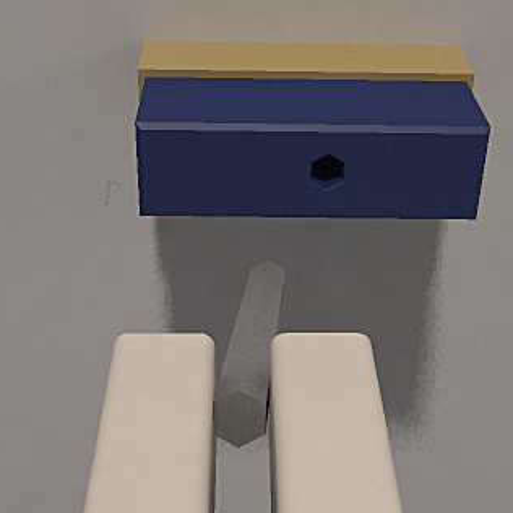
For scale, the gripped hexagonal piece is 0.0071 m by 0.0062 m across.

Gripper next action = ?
Swing the gripped hexagonal piece's back end 17 degrees away from the viewer, pivoting on its tip. Move the gripped hexagonal piece 13.7 mm to the right and 4.0 mm toward the viewer. Then push it straight in.
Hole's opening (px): x=327, y=172
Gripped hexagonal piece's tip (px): x=267, y=279
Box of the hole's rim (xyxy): [311, 155, 344, 188]
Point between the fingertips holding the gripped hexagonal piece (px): x=242, y=392
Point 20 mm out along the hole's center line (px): x=334, y=213
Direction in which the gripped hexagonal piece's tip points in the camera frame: [0.06, -0.33, 0.94]
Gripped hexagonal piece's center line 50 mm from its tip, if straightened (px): x=275, y=446
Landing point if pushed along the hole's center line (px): x=264, y=197
